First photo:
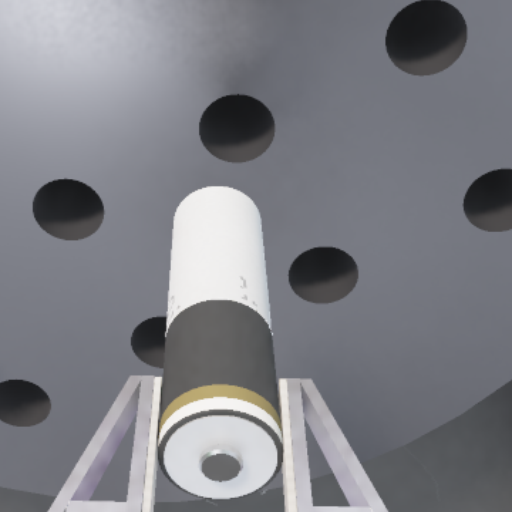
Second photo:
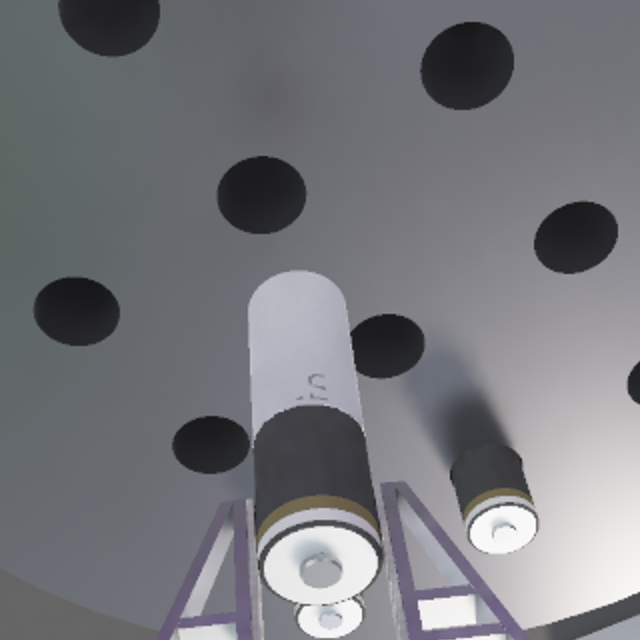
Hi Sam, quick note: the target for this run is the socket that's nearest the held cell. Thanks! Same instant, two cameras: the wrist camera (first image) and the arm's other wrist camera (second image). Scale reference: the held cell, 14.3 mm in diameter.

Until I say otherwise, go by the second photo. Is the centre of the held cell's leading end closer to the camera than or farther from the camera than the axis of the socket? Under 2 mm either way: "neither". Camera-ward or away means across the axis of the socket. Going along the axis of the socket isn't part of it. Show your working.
The second photo: tip at (297, 309), socket at (261, 196)
The first photo: tip at (217, 222), socket at (236, 129)
Let g be the gap along the axis, d the offset away from the second photo's camera, and s the offset to the right in the second photo
s ≈ 3.5 mm
In the second photo it looks 16.9 mm out along the axis: 0.51 g + 0.86 d - 0.01 s = 16.9
In the first photo it looks 15.3 mm out along the axis: 0.44 g - 0.9 d - 0.04 s = 15.3
Solving: g = 34.1 mm, d = -0.5 mm
Answer: neither

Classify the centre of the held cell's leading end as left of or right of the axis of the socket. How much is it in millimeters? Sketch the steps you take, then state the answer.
Tip at (297, 309), socket at (261, 196)
Gap along the axis ≈ 34.3 mm
Pushed straight in, it lands at (282, 191)
Its miss has a component of 20.9 px right
Scale that way ≈ 5.94 px/mm
Offset = 20.9 / 5.94 = 3.5 mm
Answer: 3.5 mm right

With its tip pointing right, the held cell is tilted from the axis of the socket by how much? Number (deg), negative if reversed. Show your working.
Tip at (297, 309)
50 mm back along its center line: (320, 566)
If it were straight, that would be at (329, 565)
The difference has a component of 8.4 px left
At about 8.82 px/mm, that's 8.4 / 8.82 = 1.0 mm
Its tail end leans asin(1.0 / 50) = 1° that way, so its tip points right
Answer: 1
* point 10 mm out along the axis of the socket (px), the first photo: (237, 152)
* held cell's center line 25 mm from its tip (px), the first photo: (218, 319)
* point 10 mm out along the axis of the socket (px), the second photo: (264, 227)
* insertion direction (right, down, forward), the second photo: [-0.09, -0.60, 0.79]
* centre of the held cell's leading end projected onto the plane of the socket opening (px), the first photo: (219, 130)
